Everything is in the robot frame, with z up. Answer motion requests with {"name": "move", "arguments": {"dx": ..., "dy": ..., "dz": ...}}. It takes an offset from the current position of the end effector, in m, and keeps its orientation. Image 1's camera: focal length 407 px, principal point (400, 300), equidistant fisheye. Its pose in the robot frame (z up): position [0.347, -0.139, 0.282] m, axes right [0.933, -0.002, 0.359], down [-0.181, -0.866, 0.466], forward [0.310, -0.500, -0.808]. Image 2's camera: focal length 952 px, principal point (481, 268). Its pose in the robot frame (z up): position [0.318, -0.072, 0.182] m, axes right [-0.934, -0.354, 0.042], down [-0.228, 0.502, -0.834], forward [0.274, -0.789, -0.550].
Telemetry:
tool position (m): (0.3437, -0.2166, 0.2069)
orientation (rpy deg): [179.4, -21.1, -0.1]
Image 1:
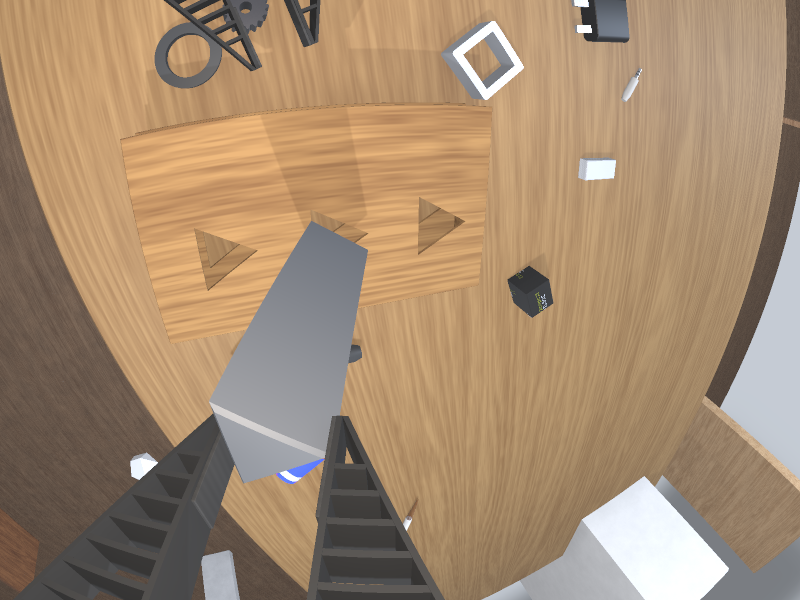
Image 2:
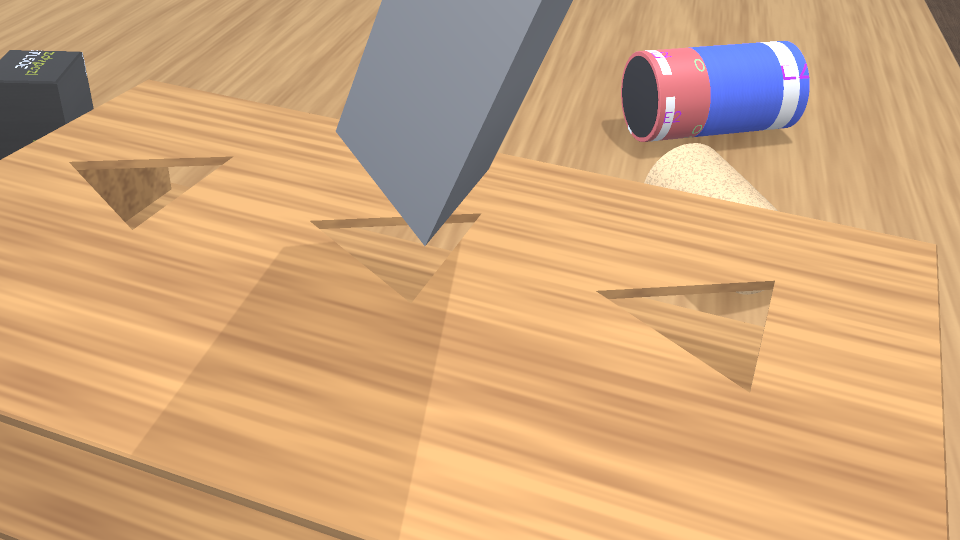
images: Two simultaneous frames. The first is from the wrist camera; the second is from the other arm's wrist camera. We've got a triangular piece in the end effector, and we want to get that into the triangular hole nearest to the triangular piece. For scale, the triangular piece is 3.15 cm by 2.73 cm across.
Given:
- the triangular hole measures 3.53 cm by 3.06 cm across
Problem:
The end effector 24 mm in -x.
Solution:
{"name": "move", "arguments": {"dx": -0.0240, "dy": 0.0000, "dz": 0.0000}}
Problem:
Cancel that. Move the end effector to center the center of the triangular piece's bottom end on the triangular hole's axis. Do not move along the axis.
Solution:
{"name": "move", "arguments": {"dx": 0.0028, "dy": 0.0005, "dz": 0.0000}}
